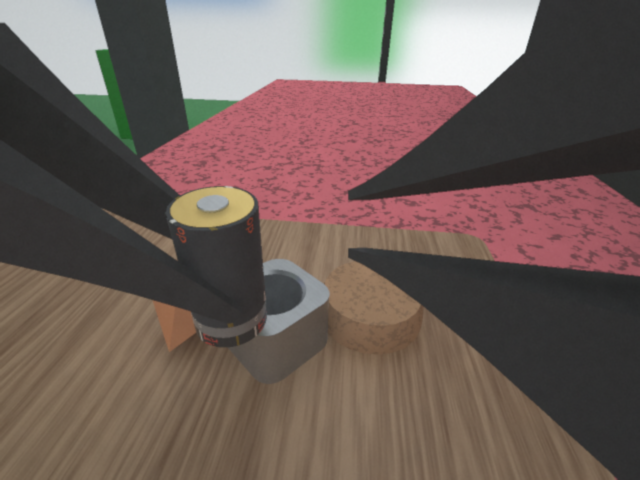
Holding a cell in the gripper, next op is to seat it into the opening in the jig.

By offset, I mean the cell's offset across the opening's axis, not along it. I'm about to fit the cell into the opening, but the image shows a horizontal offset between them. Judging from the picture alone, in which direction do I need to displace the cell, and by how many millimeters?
Right, 21.8 mm.
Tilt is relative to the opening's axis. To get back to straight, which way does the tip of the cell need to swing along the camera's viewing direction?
Toward the camera
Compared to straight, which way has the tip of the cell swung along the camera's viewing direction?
Away from the camera
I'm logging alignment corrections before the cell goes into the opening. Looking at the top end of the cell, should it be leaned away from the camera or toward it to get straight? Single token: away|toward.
away
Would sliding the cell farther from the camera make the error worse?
No
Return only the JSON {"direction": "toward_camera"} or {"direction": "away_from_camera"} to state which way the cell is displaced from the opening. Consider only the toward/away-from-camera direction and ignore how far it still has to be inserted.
{"direction": "toward_camera"}
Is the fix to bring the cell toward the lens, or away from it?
Away from the lens, 25.6 mm.
